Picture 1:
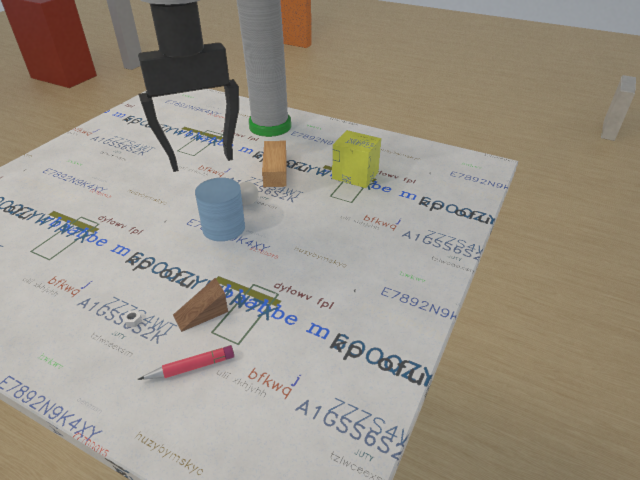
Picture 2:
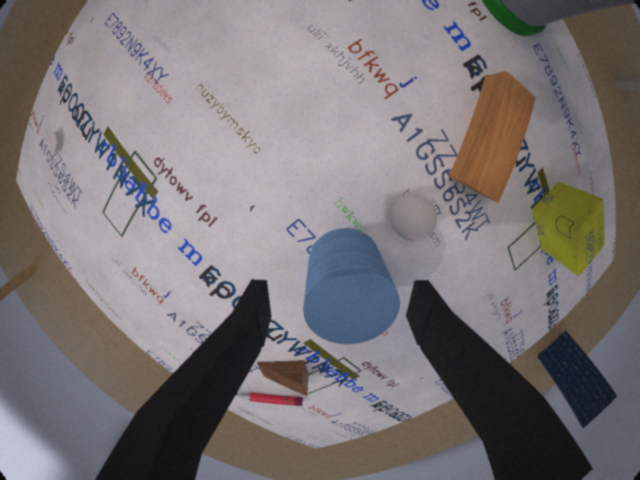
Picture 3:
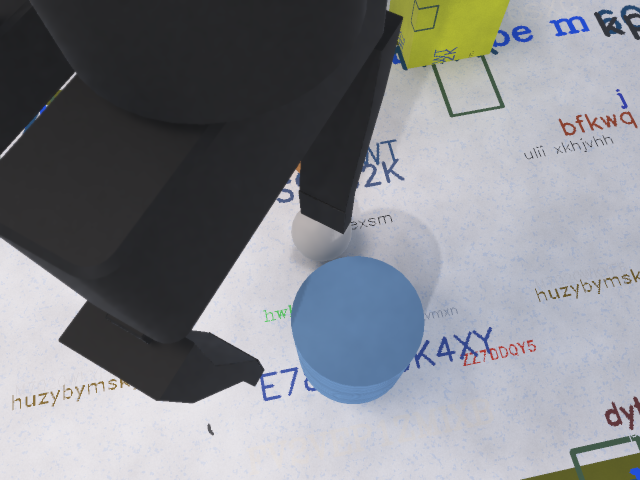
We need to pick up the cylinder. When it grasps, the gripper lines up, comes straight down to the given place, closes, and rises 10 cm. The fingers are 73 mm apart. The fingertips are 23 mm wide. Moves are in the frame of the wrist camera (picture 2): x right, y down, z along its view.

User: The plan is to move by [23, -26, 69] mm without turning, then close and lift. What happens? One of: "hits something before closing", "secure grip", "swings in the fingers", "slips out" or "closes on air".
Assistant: hits something before closing

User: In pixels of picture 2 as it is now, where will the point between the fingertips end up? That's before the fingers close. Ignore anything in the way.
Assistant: [363, 246]

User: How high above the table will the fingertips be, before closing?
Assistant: 31 mm

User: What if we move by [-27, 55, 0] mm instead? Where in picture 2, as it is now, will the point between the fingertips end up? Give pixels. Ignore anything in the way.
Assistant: [291, 389]

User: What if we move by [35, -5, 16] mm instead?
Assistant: [398, 283]
